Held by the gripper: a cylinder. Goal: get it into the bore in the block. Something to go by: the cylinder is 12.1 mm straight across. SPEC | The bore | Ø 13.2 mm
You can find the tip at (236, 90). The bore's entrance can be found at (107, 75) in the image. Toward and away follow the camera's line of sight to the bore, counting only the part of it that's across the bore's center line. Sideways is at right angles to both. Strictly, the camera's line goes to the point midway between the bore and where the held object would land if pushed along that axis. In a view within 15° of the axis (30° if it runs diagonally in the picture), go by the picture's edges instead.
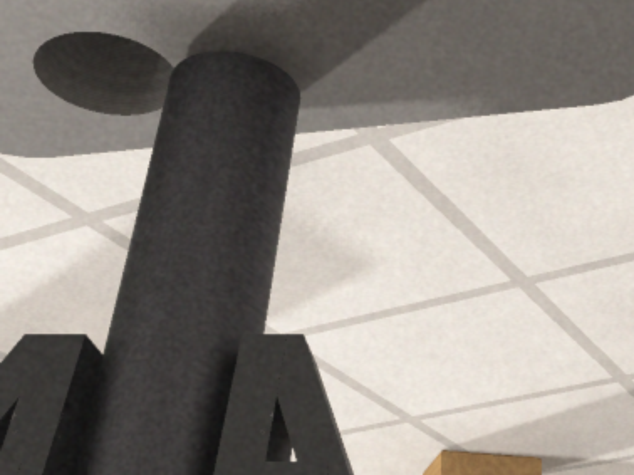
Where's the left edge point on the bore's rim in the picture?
(33, 61)
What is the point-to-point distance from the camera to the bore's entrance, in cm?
11.2 cm
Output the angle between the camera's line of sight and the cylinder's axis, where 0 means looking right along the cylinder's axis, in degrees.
55°
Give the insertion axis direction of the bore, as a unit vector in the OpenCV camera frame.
[-0.04, -0.83, 0.56]
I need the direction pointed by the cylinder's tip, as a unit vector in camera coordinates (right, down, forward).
[0.00, -0.82, 0.57]
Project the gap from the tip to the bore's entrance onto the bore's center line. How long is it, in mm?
1.8 mm
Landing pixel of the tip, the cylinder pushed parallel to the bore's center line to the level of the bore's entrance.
(238, 75)
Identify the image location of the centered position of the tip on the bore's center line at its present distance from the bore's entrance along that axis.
(103, 91)
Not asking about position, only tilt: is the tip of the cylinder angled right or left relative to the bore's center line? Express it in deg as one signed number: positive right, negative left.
2
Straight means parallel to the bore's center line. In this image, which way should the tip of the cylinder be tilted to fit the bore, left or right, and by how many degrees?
Left, 2 degrees
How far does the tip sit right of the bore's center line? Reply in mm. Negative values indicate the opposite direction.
11.6
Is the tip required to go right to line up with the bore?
no
